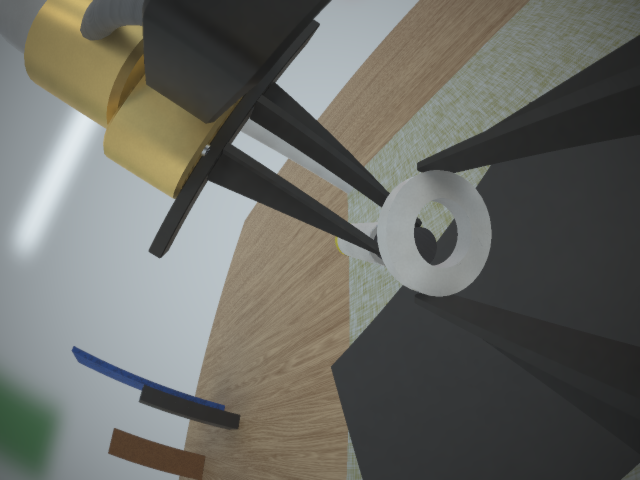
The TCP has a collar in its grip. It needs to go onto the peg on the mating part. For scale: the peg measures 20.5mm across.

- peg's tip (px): [420, 247]
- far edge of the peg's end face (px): [436, 248]
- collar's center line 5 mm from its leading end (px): [438, 233]
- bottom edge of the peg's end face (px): [418, 268]
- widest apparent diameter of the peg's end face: 41 px
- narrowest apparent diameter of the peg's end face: 34 px
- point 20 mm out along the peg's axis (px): [443, 250]
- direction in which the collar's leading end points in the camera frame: [-0.14, -0.01, 0.99]
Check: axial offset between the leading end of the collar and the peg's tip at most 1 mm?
no
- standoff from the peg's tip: 30 mm
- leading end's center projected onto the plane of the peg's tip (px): [396, 232]
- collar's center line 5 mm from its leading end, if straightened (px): [438, 233]
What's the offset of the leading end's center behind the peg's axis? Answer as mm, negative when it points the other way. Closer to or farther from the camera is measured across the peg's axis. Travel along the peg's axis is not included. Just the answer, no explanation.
-14
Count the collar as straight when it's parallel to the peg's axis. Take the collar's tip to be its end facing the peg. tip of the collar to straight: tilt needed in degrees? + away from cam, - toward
-3.8°
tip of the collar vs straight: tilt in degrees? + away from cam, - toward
+3.8°
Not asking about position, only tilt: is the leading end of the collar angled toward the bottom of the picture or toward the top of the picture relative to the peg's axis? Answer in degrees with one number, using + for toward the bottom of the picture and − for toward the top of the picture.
1.4
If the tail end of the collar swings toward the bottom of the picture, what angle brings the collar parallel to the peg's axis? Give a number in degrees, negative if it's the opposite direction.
1.4
